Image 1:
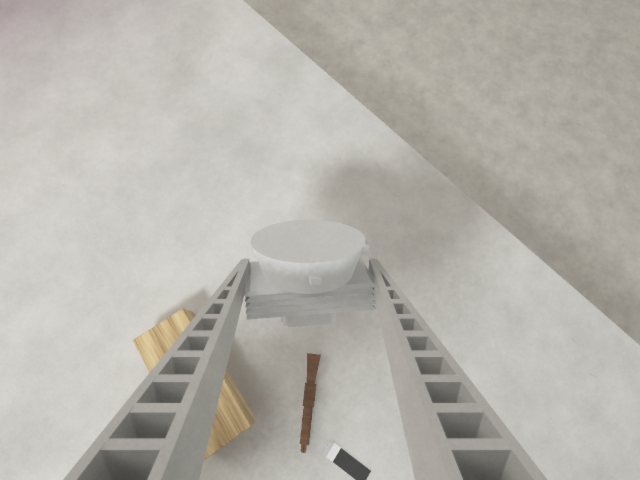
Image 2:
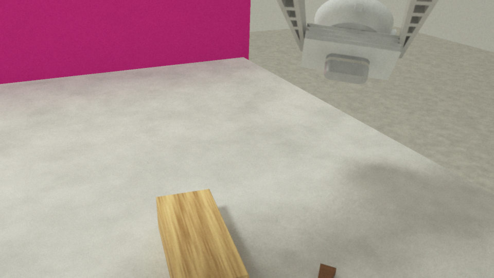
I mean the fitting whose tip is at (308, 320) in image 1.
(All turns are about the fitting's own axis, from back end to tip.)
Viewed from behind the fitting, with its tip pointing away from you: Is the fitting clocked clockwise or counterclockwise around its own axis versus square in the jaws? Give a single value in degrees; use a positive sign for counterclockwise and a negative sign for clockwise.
8

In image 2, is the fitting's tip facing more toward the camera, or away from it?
toward
